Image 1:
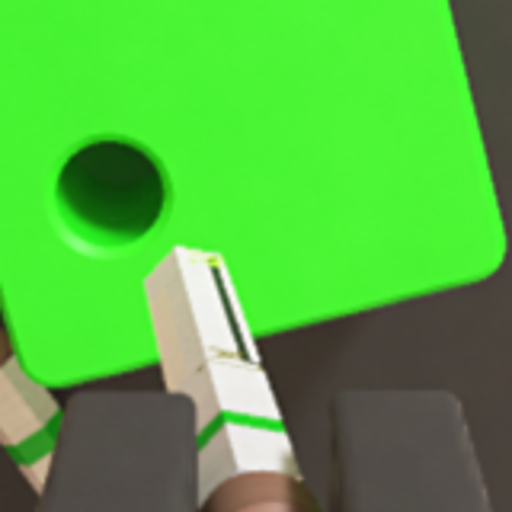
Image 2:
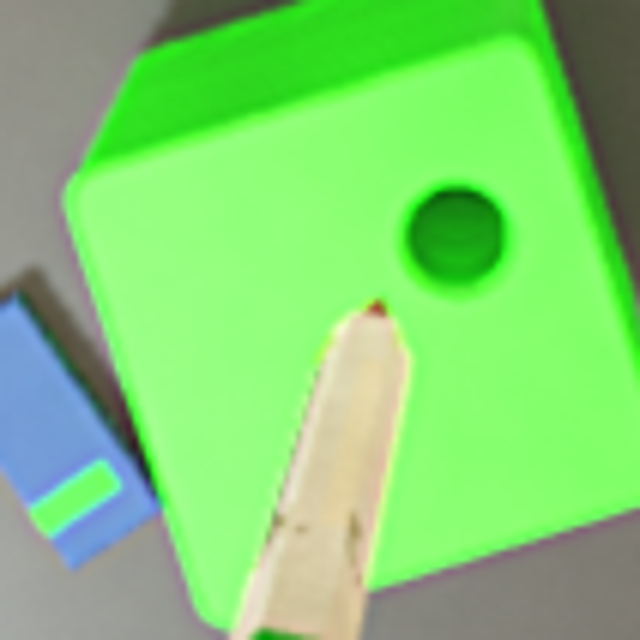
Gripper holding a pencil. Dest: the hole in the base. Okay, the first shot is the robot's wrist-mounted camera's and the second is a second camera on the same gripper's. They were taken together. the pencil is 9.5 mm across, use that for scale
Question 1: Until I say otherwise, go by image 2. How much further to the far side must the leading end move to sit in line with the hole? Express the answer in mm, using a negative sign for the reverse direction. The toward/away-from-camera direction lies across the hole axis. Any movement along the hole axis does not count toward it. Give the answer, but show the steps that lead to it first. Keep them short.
Image 2: leading end at (380, 298), hole at (458, 238)
Image 1: leading end at (180, 258), hole at (109, 196)
Let g be the gap along the axis, d the offset away from image 2's camera, and s the offset to the right in image 2
s ≈ -8.6 mm
In image 2 it looks 5.8 mm out along the axis: 0.39 g + 0.92 d + 0.04 s = 5.8
In image 1 it looks 5.1 mm out along the axis: 0.22 g - 0.97 d + 0.12 s = 5.1
Solving: g = 20.0 mm, d = -1.8 mm
Answer: 1.8
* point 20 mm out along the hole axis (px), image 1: (101, 236)
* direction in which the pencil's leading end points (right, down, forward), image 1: [-0.08, -0.22, 0.97]
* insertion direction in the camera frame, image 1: [0.00, -0.21, 0.98]
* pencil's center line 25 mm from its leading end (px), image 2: (350, 416)
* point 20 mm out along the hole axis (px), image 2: (460, 317)
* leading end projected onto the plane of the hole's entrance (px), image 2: (385, 222)
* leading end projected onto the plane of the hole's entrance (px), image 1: (182, 216)
